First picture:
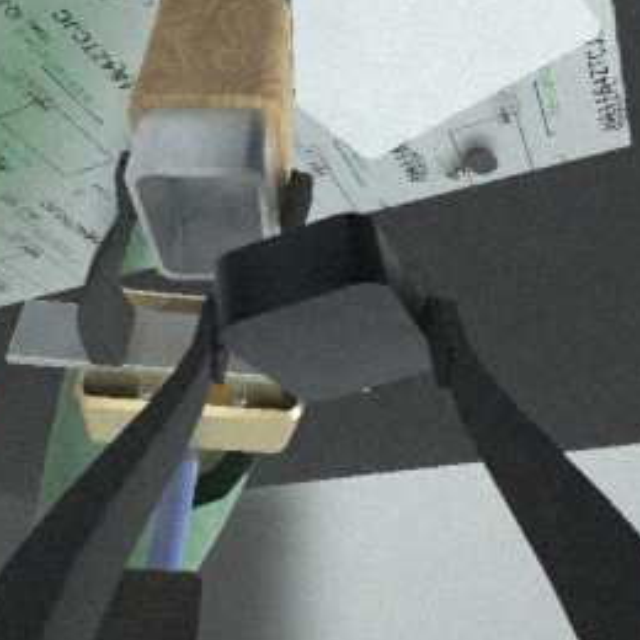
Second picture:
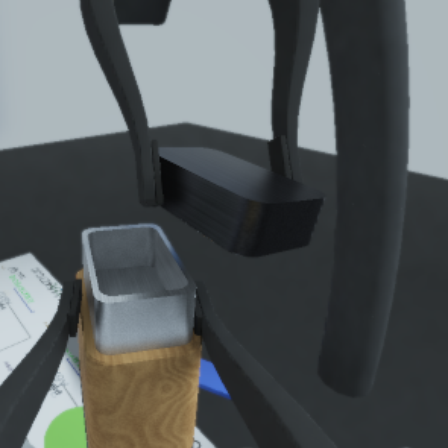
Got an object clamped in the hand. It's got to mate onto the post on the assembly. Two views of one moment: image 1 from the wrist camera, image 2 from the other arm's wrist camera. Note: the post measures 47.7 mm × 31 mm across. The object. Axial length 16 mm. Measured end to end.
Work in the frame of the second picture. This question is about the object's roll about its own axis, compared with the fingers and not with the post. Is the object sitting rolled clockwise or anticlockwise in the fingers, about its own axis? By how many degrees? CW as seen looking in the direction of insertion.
anticlockwise, 22°
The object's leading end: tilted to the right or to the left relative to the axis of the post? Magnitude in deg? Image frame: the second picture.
left, 9°
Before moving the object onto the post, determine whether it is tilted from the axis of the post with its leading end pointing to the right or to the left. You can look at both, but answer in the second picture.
left
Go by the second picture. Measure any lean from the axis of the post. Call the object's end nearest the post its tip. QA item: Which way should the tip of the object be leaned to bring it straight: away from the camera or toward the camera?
The tip should be leaned 2° away from the camera.
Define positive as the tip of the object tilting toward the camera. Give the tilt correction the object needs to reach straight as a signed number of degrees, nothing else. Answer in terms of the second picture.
-2
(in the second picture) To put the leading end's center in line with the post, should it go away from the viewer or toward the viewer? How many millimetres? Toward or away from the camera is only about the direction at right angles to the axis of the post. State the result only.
toward, 8.3 mm
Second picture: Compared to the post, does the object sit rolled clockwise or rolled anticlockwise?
anticlockwise
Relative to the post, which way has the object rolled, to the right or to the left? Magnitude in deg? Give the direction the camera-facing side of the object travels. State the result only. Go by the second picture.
right, 22°
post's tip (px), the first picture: (206, 229)
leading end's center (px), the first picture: (326, 285)
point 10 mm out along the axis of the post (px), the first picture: (200, 265)
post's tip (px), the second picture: (132, 256)
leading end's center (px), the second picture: (218, 214)
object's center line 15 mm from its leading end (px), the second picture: (229, 172)
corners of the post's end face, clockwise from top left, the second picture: (81, 228), (157, 222), (201, 292), (95, 304)
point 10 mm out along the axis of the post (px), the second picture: (132, 229)
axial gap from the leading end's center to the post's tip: 13.9 mm
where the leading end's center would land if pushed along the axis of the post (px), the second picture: (214, 250)
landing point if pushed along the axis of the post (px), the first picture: (326, 234)
